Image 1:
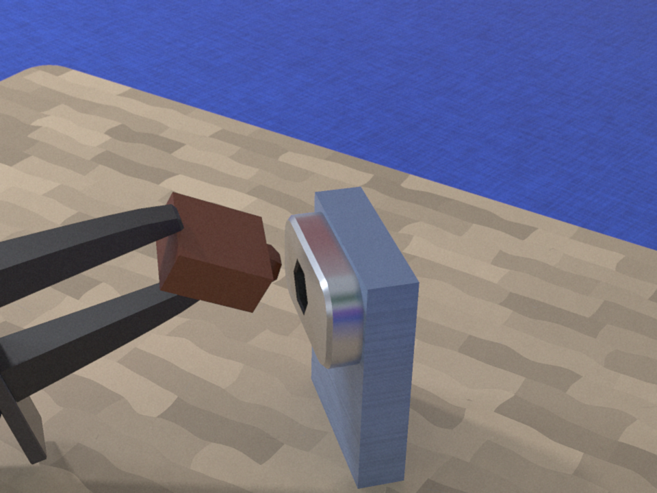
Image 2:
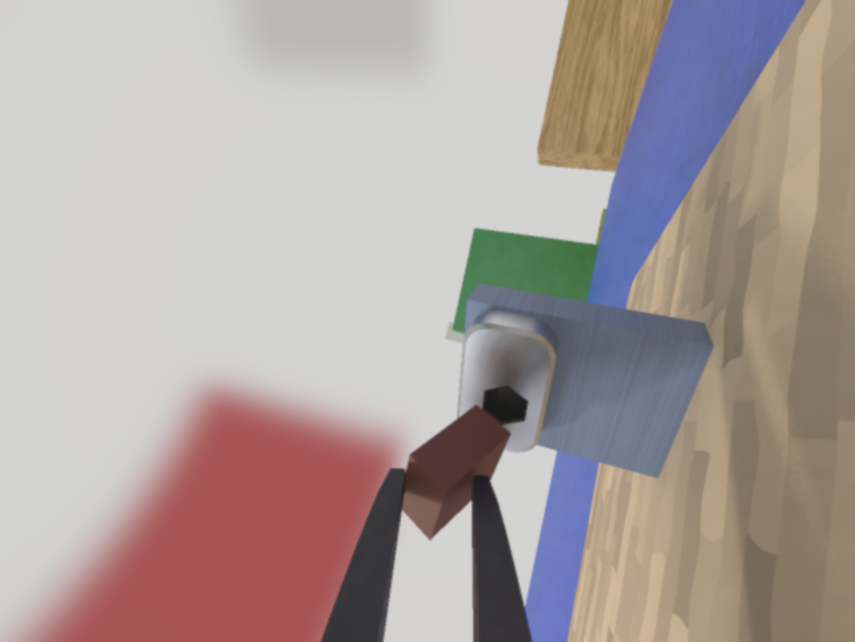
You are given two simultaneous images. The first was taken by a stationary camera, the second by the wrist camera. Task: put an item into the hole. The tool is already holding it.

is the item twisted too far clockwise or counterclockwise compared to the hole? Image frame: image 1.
clockwise

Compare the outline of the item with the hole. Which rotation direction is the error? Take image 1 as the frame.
Clockwise

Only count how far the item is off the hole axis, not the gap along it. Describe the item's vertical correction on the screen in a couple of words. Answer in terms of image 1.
Move it down

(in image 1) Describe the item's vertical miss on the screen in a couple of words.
Too far up

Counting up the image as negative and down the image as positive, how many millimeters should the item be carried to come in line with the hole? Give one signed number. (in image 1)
+7 mm

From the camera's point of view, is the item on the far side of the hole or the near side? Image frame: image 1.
The far side

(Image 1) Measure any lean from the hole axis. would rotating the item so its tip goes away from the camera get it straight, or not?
no

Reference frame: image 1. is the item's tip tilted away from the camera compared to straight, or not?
yes

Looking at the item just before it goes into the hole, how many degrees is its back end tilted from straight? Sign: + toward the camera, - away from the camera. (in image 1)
+13.1°

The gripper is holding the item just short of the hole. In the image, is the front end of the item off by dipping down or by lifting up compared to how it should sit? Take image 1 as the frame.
down

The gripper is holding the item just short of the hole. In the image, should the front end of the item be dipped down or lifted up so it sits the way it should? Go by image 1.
up

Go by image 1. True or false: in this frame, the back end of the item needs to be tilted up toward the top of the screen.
False
